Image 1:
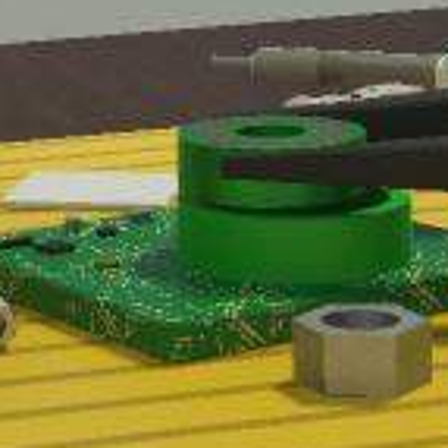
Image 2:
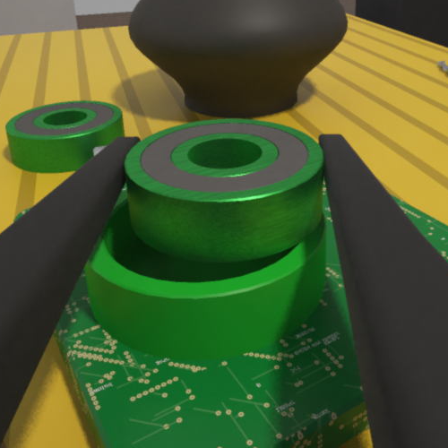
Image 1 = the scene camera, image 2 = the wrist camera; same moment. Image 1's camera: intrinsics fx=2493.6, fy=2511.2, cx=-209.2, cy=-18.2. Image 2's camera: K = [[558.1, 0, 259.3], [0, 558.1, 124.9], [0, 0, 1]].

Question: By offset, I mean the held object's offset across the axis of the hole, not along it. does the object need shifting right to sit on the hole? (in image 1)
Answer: yes
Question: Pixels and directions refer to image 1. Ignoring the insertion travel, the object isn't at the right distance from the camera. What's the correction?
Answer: Bring it closer to the camera.
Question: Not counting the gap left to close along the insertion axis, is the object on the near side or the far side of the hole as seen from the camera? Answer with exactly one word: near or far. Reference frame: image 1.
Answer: far
